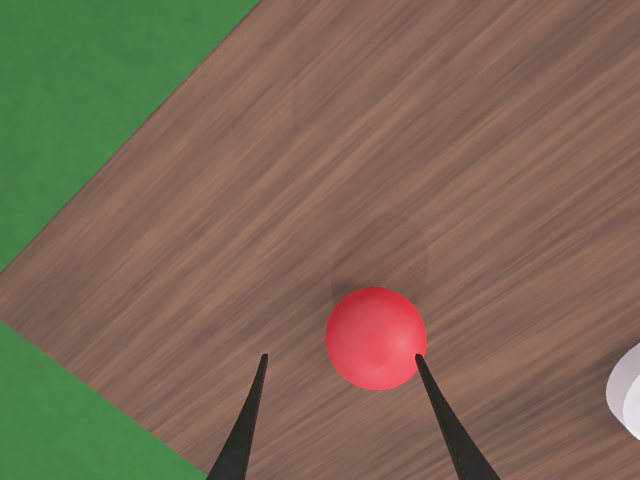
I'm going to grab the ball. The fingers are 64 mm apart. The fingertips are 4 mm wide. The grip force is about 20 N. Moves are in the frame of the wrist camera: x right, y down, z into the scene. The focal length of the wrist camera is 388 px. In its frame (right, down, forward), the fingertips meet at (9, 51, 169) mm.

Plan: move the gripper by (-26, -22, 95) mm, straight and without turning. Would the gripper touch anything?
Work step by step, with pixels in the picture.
Path of the gripper's tip: (341, 356) to (295, 282)
Height above the table: 89 mm to -8 mm
After 41 mm, a finger hits the ball at (377, 320).
Answer: Yes.
